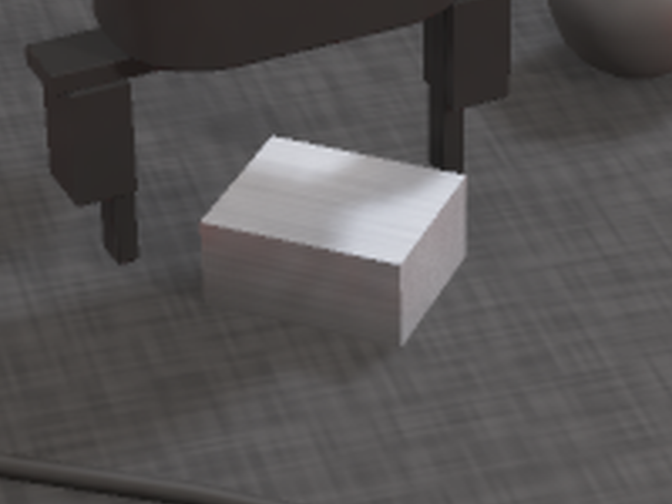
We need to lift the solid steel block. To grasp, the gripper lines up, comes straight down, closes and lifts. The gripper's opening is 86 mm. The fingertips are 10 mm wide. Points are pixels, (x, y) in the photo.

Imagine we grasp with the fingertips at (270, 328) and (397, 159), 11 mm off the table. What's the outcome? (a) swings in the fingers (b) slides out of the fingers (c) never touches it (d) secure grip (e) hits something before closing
d
